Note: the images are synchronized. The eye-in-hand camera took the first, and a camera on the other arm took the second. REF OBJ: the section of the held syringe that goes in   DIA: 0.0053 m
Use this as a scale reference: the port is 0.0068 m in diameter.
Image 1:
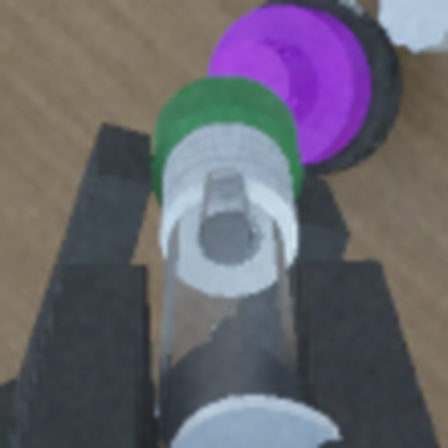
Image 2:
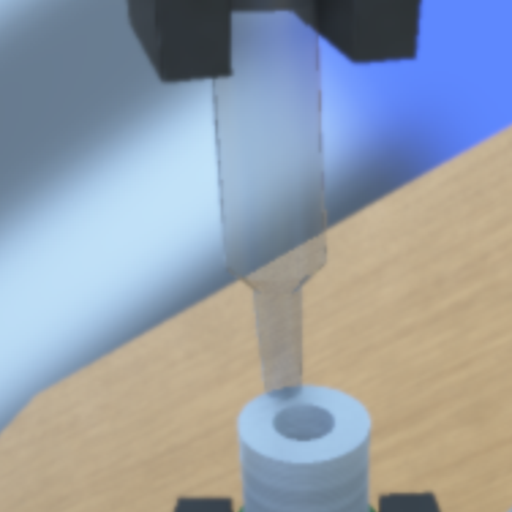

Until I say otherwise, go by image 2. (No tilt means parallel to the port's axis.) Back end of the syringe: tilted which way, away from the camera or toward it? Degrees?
Away from the camera, 4°
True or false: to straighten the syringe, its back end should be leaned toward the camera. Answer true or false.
true
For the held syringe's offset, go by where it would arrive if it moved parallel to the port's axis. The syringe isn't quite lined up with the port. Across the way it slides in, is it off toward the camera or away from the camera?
away
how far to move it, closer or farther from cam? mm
closer, 6.1 mm
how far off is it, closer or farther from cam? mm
farther, 6.1 mm
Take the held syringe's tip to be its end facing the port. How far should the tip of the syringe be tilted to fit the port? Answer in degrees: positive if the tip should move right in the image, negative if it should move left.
-2°
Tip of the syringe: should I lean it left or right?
Left.
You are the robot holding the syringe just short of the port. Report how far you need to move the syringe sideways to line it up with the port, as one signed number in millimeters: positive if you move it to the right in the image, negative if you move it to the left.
+2.1 mm
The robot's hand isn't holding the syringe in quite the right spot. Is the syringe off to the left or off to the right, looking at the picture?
It's off to the left.
